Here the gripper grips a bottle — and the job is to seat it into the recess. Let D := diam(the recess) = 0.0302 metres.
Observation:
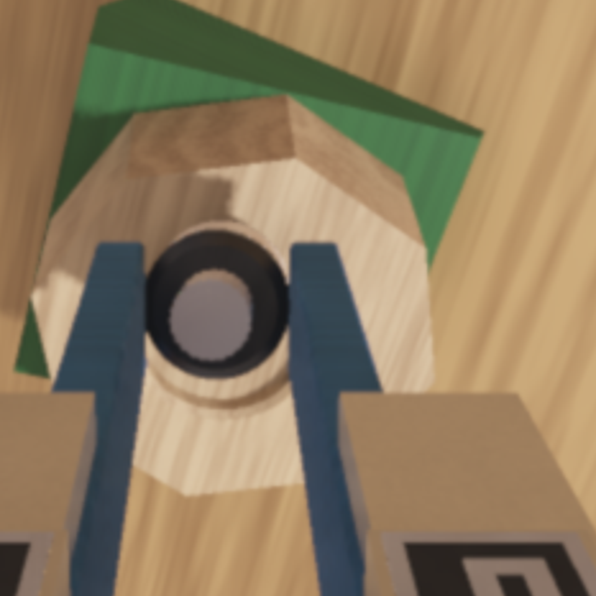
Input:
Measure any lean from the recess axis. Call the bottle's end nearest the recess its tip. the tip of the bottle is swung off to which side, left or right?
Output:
right

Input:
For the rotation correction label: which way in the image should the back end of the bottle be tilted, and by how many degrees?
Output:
Right, 3°

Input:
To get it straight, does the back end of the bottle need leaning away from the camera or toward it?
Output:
Away from the camera

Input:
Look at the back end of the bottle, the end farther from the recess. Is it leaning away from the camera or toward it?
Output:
Toward it

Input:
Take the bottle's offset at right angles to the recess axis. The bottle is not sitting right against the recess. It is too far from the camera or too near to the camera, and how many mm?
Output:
Too near to the camera, by 17.1 mm.

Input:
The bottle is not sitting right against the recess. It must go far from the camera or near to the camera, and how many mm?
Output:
Far from the camera, by 17.1 mm.
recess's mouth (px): (223, 348)
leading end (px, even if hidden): (222, 285)
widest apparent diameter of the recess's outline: 164 px
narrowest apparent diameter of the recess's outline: 135 px
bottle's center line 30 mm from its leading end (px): (213, 311)
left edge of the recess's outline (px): (141, 349)
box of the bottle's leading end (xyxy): [169, 231, 276, 339]
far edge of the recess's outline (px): (224, 414)
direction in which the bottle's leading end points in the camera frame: [0.05, 0.01, 1.00]
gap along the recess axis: 5.3 mm
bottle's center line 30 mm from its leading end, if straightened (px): (224, 395)
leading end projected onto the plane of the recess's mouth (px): (222, 269)
